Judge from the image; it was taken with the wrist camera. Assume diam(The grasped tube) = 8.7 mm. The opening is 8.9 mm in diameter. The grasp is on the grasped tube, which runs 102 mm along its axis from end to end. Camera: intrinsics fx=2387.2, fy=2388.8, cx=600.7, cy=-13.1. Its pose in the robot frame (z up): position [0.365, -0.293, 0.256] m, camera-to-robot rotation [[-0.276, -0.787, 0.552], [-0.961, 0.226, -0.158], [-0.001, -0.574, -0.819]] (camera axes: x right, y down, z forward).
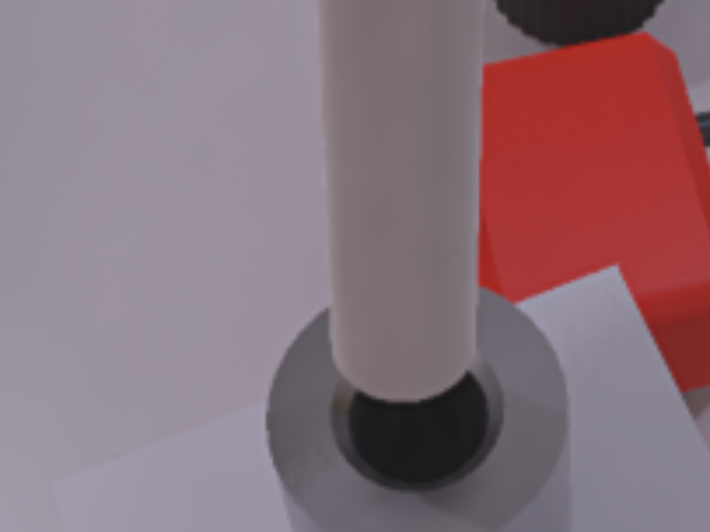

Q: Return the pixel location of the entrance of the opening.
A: (417, 410)
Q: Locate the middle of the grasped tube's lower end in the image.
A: (403, 342)
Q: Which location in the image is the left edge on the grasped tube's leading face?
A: (332, 350)
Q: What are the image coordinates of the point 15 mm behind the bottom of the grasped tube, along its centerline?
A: (402, 178)
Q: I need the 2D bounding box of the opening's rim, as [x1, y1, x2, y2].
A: [346, 346, 488, 476]
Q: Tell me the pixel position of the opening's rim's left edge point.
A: (347, 422)
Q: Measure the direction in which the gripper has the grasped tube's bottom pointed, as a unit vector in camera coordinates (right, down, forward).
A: [-0.05, 0.72, 0.70]
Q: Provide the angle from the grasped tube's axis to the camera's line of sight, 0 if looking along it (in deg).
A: 37.3
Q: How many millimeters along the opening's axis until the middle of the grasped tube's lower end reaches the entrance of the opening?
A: 7.9 mm
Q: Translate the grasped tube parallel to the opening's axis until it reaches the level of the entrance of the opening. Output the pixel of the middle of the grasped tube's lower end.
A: (412, 399)
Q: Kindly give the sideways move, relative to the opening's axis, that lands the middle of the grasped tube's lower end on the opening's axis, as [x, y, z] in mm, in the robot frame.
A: [-0.8, -0.1, 0.0]
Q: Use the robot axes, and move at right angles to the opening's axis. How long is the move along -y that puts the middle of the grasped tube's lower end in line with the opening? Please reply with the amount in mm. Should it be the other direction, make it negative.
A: 0.1
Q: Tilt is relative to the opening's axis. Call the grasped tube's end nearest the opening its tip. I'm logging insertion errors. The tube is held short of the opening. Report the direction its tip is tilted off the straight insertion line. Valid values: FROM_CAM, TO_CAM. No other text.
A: TO_CAM
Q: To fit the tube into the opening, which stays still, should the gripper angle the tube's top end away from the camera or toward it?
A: Angle the top end 10.0 degrees toward the camera.
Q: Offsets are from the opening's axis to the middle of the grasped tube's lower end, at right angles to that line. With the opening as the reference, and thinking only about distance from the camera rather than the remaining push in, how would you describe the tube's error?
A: Further from the camera than the target
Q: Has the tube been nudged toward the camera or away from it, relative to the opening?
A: Away from it
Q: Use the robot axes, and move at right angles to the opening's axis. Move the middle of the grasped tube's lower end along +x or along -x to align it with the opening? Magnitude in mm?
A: 0.8 mm -x
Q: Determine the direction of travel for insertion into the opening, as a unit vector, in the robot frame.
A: [0.00, 0.00, -1.00]
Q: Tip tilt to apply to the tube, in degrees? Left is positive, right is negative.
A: -4.9°
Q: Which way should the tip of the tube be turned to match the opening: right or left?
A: Right
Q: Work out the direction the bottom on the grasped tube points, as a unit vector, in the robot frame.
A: [-0.16, 0.10, -0.98]
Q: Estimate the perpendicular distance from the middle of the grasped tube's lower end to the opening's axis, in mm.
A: 0.8
